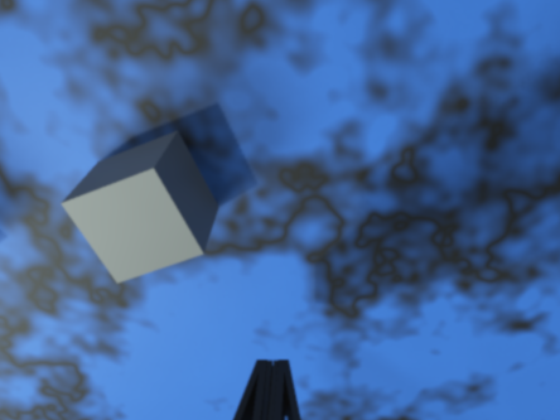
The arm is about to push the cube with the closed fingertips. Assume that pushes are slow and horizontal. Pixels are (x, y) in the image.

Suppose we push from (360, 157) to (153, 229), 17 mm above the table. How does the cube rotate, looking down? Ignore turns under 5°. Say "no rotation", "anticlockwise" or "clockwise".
clockwise
